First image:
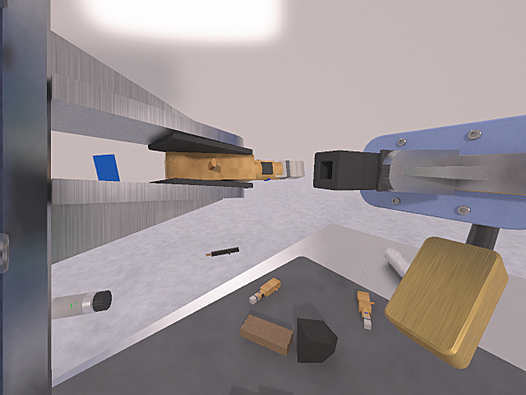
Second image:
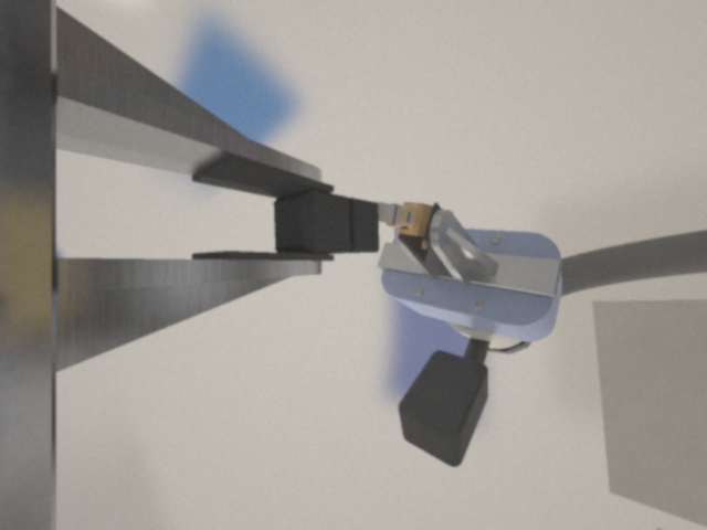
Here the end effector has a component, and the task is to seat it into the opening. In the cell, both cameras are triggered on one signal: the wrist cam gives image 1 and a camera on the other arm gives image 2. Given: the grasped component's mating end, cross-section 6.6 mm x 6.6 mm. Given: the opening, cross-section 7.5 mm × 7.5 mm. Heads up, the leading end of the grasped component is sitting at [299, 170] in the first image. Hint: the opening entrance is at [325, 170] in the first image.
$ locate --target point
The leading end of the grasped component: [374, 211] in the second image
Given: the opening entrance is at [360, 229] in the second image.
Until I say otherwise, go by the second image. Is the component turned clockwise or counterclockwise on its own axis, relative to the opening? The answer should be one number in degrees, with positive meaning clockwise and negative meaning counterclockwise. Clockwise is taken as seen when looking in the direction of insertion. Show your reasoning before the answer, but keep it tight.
Across its tip, its midline runs from [372, 220] to [375, 201]
Matched to the opening, that would run from [374, 220] to [374, 201]
So it's rolled about 12° counterclockwise
Answer: -12
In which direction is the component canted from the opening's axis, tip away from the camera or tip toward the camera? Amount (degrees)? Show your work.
Tip at [374, 211]
30 mm back along its center line: [417, 219]
If it were straight, that would be at [415, 217]
The difference has a component of 1.8 px toward the camera
At about 2.11 px/mm, that's 1.8 / 2.11 = 0.9 mm
Its rear end leans asin(0.9 / 30) = 2° that way, so its tip points away from the camera
Answer: 2 deg away
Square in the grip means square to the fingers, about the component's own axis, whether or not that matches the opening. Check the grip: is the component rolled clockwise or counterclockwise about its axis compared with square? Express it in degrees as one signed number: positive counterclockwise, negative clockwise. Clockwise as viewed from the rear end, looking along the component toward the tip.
4
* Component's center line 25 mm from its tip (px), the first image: [246, 170]
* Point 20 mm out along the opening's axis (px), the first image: [283, 169]
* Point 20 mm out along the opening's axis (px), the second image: [392, 231]
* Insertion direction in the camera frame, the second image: [-0.67, 0.04, -0.74]
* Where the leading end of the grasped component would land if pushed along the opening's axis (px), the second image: [359, 208]
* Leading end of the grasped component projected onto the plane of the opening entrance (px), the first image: [314, 170]
